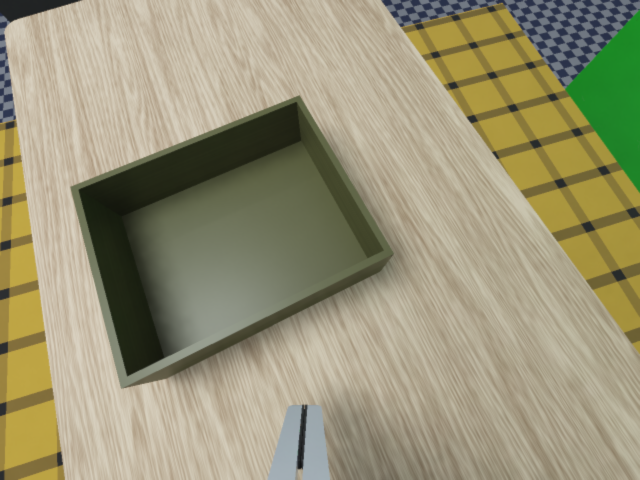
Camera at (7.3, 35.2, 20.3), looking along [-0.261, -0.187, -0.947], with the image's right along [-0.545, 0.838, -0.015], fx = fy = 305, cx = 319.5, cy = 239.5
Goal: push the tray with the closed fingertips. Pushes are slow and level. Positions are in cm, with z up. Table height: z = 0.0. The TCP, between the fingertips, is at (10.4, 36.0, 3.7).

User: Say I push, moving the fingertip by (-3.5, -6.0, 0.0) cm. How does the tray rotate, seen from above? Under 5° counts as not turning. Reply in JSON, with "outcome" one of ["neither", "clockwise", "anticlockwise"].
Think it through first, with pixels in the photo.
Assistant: The push goes from (304, 408) to (249, 282).
In the photo, it goes mostly up.
The center of mass is at (238, 235). Projected to the push's height, it's at (227, 222).
The push's line passes through the center of mass.
Pushing up, through the center of mass, slides it with almost no turn.
Answer: {"outcome": "neither"}

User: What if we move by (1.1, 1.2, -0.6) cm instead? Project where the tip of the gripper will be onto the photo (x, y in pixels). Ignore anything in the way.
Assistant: (314, 442)

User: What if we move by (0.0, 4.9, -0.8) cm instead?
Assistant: (391, 468)

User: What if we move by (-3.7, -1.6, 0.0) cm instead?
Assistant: (319, 324)

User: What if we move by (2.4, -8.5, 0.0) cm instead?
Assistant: (142, 350)

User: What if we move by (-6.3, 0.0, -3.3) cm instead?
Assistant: (363, 304)

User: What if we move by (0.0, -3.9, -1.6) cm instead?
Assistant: (248, 359)
